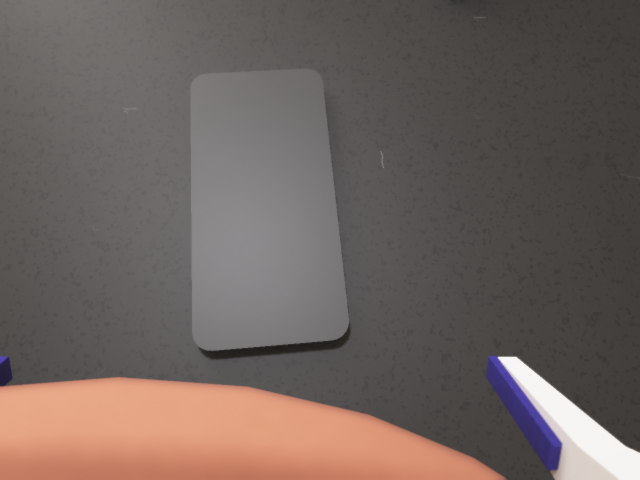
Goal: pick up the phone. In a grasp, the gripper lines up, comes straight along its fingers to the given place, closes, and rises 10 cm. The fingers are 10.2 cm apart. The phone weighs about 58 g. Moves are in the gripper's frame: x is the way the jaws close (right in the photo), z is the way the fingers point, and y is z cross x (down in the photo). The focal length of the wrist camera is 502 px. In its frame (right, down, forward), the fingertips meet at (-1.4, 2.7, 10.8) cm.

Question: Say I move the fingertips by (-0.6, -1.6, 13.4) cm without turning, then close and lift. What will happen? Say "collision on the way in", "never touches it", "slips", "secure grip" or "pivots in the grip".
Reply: secure grip
